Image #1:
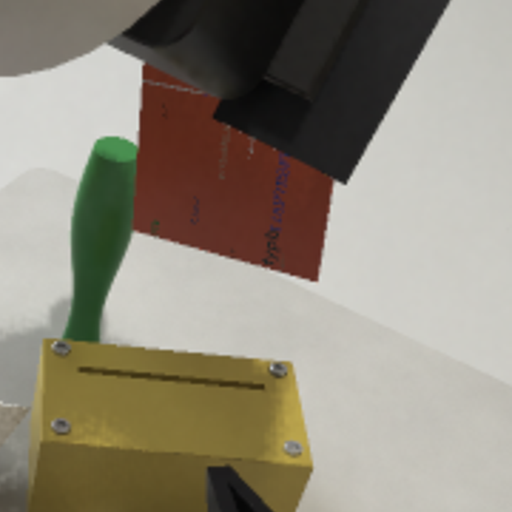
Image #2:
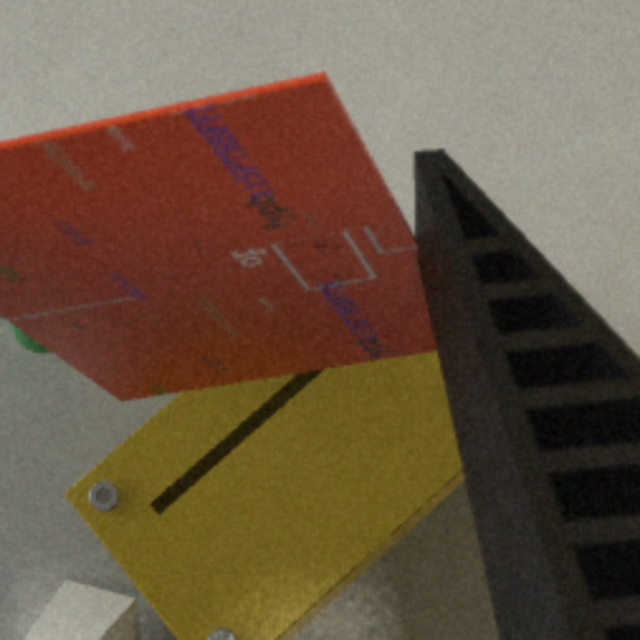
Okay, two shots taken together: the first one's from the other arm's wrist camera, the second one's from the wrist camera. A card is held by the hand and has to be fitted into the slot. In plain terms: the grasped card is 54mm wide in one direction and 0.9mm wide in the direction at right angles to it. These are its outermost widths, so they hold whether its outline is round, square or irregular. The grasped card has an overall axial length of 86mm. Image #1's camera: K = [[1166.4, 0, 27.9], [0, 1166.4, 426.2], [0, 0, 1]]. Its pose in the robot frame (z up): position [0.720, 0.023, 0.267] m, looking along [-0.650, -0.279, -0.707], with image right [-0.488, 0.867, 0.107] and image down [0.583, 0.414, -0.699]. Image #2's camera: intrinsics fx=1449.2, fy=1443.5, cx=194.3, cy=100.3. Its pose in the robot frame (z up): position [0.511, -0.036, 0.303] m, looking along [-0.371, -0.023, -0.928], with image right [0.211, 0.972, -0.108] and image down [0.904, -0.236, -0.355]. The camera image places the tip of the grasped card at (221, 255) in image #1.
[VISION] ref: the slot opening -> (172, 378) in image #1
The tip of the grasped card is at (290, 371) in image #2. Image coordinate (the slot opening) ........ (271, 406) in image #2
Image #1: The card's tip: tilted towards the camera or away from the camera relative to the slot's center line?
towards
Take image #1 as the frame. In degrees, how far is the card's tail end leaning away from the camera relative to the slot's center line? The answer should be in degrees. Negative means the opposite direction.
11
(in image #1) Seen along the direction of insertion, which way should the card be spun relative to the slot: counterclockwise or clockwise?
It should be spun counterclockwise.
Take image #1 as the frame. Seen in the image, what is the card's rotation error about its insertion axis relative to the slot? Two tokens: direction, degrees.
clockwise 35
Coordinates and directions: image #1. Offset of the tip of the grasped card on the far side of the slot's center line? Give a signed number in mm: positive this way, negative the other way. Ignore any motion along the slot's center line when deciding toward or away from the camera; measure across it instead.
-5.1
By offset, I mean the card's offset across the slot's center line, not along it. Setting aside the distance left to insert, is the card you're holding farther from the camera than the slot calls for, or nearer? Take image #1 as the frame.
Nearer
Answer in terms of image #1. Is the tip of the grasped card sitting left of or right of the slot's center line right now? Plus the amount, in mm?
right, 4.0 mm
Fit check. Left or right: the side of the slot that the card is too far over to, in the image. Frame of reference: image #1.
Right
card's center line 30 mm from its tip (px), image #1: (233, 143)
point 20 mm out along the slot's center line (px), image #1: (186, 327)
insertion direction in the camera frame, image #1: [-0.11, 0.70, 0.71]
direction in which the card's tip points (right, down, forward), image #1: [-0.01, 0.84, 0.54]
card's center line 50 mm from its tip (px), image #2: (180, 256)
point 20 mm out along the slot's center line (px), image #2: (264, 388)
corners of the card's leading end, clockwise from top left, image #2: (129, 395), (461, 341), (462, 347), (130, 400)
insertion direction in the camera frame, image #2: [0.11, 0.36, 0.93]
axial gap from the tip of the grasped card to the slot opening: 50.2 mm
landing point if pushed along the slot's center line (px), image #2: (303, 421)
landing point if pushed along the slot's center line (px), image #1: (182, 393)
